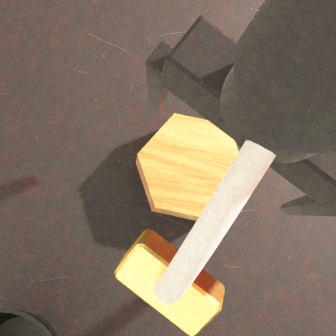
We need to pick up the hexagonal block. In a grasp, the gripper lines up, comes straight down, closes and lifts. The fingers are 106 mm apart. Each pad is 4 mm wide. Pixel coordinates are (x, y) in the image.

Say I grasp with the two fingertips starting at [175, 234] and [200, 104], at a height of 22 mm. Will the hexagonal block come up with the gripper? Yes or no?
Yes
